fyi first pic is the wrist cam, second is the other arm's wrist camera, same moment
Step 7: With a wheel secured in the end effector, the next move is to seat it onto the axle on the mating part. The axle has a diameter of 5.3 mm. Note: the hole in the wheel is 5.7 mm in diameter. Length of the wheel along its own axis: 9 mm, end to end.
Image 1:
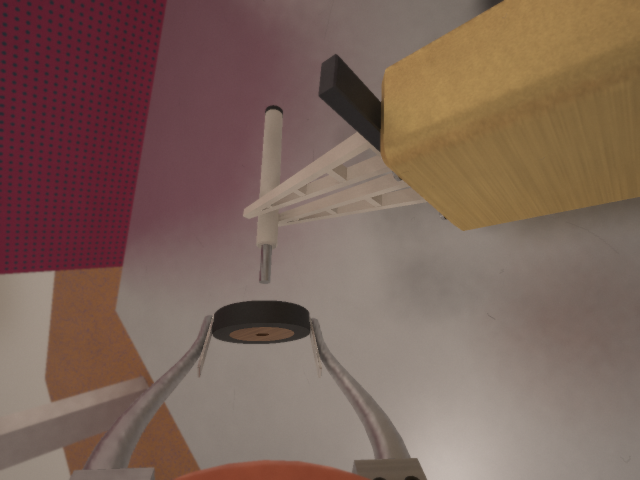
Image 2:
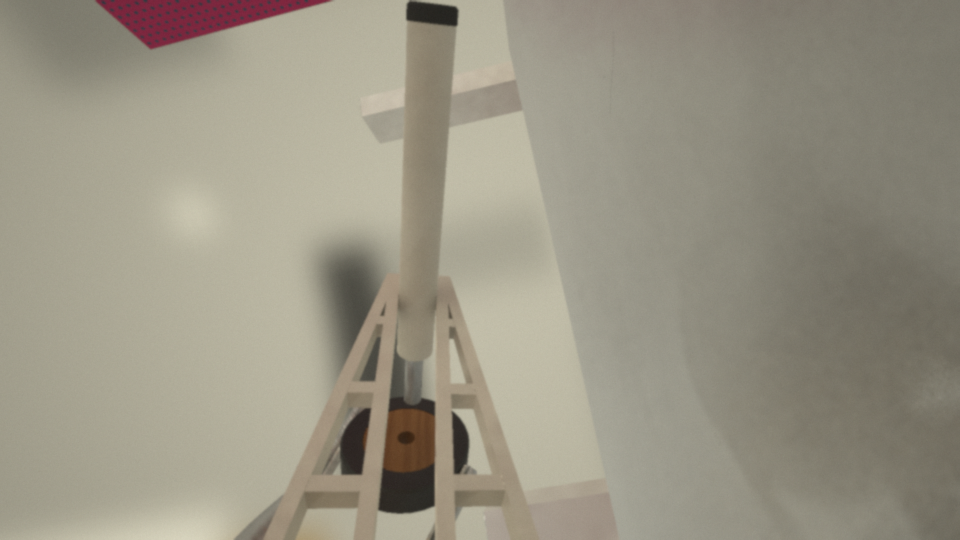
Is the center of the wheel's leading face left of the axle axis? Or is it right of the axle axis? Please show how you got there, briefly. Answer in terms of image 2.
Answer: Leading end at (406, 437), axle at (412, 398)
Gap along the axis ≈ 15.5 mm
Pushed straight on, it lands at (407, 401)
Its miss has a component of 4.4 px left
Scale that way ≈ 3.24 px/mm
Offset = 4.4 / 3.24 = 1.4 mm
Answer: Left

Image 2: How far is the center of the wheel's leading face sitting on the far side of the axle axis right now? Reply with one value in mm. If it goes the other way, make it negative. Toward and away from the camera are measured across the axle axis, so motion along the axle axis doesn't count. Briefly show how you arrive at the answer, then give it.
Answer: Image 2: leading end at (406, 437), axle at (412, 398)
Image 1: leading end at (262, 314), axle at (264, 282)
Let g be the gap along the axis, d the offset away from image 2's camera, and s the offset to the right in image 2
s ≈ -1.4 mm
In image 2 it looks 12.3 mm out along the axis: 0.72 g - 0.69 d = 12.3
In image 1 it looks 14.1 mm out along the axis: 0.95 g + 0.24 d + 0.2 s = 14.1
Solving: g = 15.5 mm, d = -1.6 mm
Answer: -1.6

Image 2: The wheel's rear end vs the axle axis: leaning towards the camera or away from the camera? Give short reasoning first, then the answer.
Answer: Leading end at (406, 437)
10 mm back along its center line: (405, 460)
If it were straight, that would be at (405, 458)
The difference has a component of 1.3 px towards the camera
At about 2.47 px/mm, that's 1.3 / 2.47 = 0.5 mm
Its rear end leans asin(0.5 / 10) = 3° that way, so its leading end points away from the camera
Answer: Towards
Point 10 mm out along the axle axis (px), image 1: (263, 303)
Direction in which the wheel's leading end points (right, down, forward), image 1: [-0.05, -0.89, 0.46]
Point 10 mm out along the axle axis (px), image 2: (411, 421)
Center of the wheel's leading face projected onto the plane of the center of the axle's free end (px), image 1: (264, 280)
